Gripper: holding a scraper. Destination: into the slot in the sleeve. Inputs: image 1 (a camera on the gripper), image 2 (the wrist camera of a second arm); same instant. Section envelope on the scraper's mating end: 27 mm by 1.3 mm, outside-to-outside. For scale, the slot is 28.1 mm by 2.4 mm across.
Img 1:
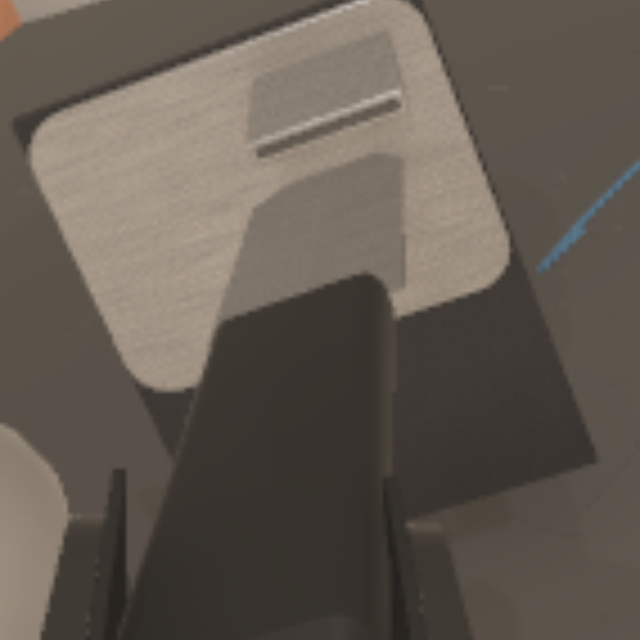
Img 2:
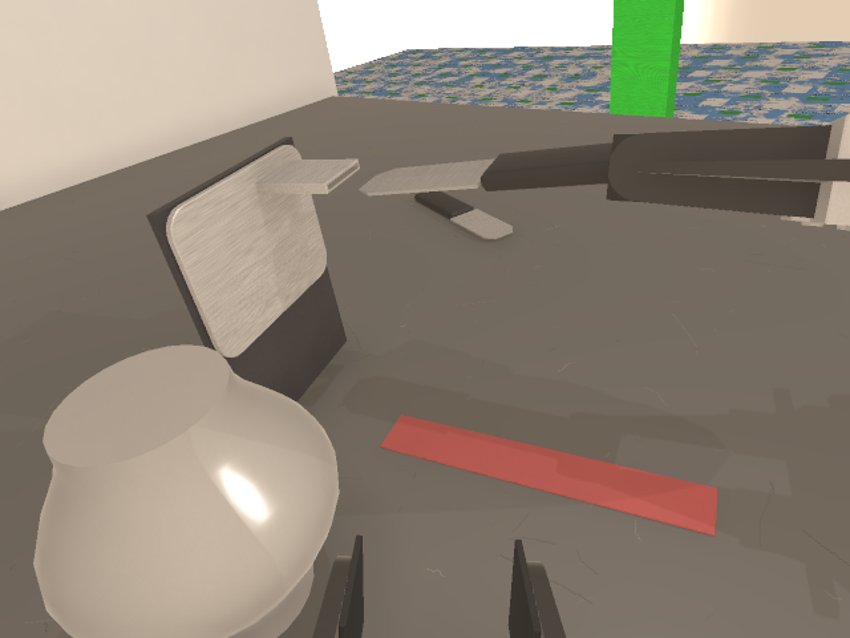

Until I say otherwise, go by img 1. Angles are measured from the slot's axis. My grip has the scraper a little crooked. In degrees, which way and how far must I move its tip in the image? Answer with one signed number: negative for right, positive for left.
5°
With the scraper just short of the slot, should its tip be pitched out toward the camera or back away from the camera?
Out toward the camera
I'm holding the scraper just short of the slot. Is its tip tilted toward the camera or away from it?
Away from the camera.
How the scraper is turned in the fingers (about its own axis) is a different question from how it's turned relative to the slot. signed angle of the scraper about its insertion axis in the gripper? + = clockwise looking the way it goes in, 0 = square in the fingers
-25°
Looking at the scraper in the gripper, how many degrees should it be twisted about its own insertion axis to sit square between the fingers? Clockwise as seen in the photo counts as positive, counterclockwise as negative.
25°
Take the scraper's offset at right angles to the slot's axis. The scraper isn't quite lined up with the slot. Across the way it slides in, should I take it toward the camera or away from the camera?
toward
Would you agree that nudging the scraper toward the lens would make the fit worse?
No
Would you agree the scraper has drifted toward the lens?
No
